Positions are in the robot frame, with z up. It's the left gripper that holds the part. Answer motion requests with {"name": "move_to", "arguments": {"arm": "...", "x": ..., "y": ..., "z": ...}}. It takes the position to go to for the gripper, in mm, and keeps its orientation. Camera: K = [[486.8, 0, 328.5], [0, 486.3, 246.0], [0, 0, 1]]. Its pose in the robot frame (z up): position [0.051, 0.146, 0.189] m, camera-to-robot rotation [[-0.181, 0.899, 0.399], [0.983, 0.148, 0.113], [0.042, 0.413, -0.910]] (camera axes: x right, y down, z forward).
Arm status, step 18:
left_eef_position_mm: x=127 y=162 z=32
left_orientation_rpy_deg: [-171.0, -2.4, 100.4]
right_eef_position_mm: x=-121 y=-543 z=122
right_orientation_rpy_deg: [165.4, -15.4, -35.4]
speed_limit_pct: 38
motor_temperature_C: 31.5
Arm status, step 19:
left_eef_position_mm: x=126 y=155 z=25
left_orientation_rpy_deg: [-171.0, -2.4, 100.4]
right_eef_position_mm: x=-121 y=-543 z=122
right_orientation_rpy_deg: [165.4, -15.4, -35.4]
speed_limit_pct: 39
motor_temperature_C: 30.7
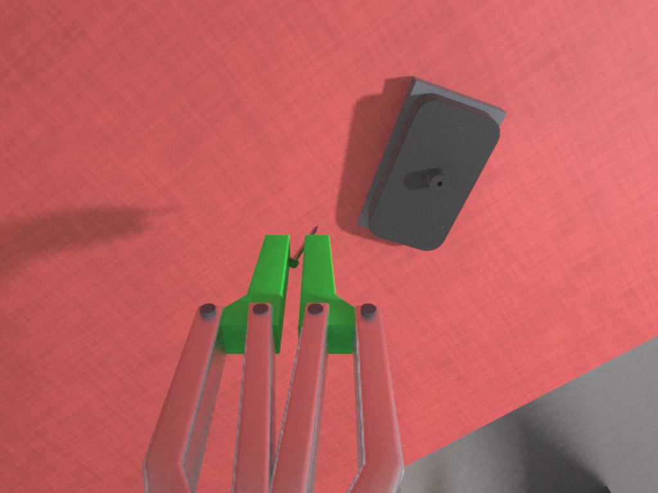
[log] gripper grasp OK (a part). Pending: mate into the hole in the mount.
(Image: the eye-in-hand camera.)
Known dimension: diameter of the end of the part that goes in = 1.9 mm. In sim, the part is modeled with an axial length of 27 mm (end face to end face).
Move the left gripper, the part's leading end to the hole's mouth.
{"name": "move_to", "arguments": {"arm": "left", "x": 106, "y": 205, "z": 6}}
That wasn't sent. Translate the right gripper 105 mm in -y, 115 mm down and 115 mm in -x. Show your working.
Now at x=-121 y=-543 z=122
Move by x=-115 y=-105 z=-115
x: -121 - 115 = -236
y: -543 - 105 = -648
z: 122 - 115 = 7
Final answer: {"name": "move_to", "arguments": {"arm": "right", "x": -236, "y": -648, "z": 7}}
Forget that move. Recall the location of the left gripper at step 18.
x=127 y=162 z=32
